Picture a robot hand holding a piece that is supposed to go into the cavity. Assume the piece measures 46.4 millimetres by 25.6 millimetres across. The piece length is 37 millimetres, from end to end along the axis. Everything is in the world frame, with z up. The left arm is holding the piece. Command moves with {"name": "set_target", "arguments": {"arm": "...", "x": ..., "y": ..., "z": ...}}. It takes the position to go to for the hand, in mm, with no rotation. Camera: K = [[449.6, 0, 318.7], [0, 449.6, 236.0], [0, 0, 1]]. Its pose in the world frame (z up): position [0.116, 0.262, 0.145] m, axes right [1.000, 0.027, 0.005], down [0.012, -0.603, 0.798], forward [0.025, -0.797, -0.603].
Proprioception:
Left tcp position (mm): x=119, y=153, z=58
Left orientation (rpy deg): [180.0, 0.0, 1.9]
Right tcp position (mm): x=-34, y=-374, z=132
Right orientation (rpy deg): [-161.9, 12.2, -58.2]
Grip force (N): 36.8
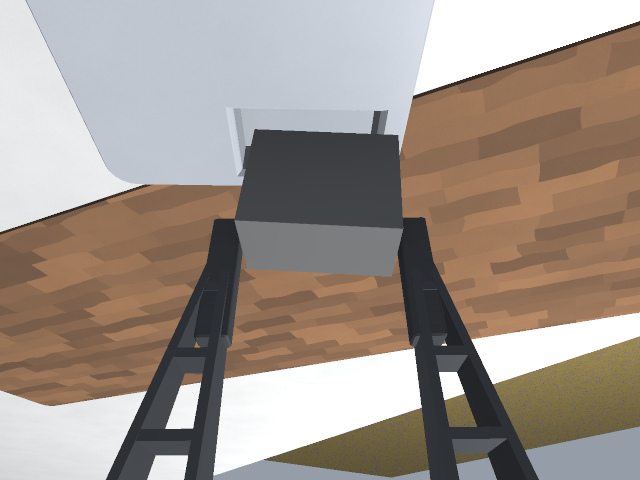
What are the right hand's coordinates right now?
x=-34, y=-374, z=132
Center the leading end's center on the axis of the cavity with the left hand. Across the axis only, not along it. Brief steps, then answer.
Now at x=119, y=153, z=58
Move by x=-7, y=3, z=0
x: 119 - 7 = 112
y: 153 + 3 = 156
z: 58 + 0 = 58
=> {"name": "set_target", "arguments": {"arm": "left", "x": 112, "y": 156, "z": 58}}
